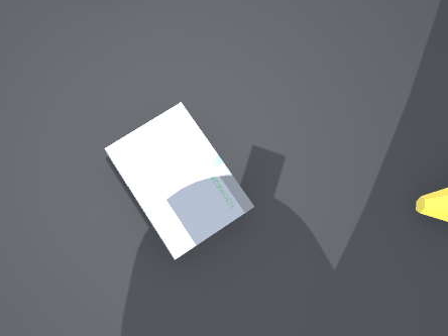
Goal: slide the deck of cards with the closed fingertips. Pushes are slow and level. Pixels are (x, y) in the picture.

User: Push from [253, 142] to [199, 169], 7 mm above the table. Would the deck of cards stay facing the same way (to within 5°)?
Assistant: Yes
